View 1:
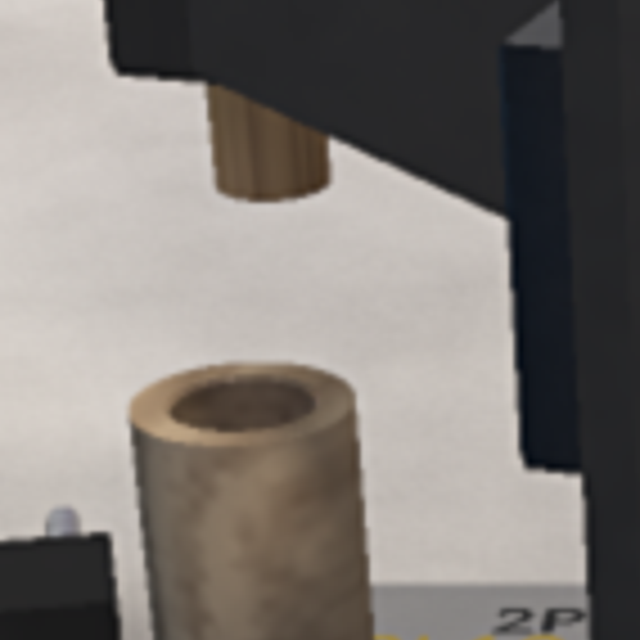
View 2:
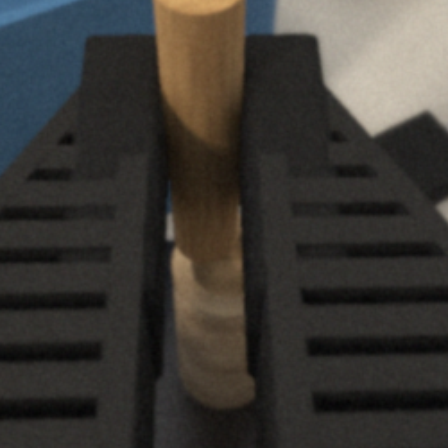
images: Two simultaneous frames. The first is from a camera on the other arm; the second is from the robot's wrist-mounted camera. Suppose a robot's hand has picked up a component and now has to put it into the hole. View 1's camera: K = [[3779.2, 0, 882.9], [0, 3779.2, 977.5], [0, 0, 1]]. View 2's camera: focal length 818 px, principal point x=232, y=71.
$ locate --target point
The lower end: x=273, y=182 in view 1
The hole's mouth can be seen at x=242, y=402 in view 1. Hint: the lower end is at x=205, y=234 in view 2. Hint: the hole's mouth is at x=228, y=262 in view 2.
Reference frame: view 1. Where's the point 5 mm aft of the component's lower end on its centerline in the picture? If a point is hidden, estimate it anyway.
x=266, y=109

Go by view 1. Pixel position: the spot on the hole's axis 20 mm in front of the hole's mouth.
x=215, y=122

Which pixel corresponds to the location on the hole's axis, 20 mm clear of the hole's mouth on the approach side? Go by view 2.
x=231, y=183

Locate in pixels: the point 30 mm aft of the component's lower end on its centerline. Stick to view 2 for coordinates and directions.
x=201, y=67

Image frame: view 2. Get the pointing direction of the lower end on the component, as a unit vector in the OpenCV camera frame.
[-0.01, 0.66, 0.75]

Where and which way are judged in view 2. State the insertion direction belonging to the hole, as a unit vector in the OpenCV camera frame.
[-0.02, 0.66, 0.75]

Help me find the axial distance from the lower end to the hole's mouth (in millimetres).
17 mm

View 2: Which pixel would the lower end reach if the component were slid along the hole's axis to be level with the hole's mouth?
x=206, y=299

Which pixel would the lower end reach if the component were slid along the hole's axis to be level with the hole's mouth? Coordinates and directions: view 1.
x=294, y=427

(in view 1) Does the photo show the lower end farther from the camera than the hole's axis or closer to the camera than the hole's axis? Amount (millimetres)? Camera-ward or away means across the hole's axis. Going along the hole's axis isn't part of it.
closer, 5 mm

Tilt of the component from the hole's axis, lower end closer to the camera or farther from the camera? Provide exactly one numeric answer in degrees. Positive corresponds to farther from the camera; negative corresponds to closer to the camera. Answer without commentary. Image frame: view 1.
1

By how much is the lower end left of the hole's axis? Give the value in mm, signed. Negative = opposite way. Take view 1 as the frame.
-3

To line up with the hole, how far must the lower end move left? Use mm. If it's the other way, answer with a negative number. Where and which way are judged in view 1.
3
